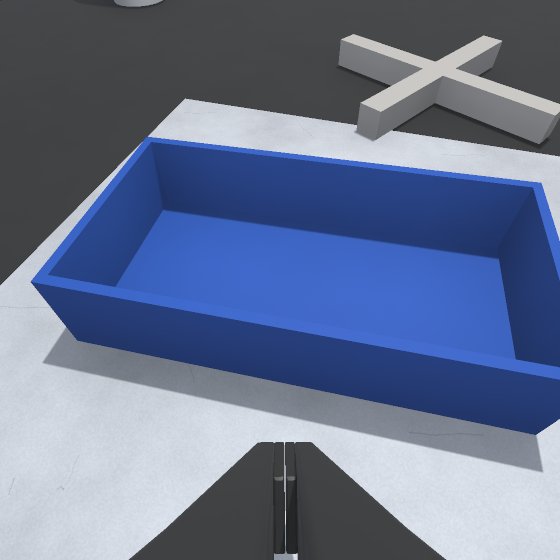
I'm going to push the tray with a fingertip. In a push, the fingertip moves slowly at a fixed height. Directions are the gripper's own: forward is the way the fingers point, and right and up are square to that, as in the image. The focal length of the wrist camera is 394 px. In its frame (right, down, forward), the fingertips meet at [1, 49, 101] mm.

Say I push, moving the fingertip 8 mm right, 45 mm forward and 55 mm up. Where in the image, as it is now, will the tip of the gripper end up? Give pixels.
[303, 264]

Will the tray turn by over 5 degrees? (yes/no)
no

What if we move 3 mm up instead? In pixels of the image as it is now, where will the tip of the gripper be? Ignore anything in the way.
[284, 462]
